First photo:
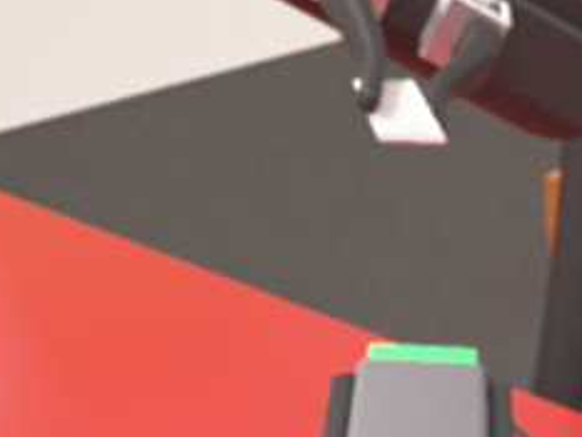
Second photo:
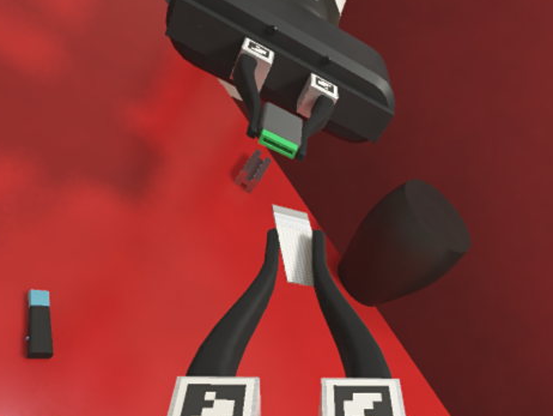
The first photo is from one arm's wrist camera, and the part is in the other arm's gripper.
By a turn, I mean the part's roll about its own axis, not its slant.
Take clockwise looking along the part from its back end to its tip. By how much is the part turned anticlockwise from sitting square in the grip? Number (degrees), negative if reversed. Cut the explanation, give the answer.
-23

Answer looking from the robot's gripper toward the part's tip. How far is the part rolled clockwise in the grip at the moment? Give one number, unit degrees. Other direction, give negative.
23
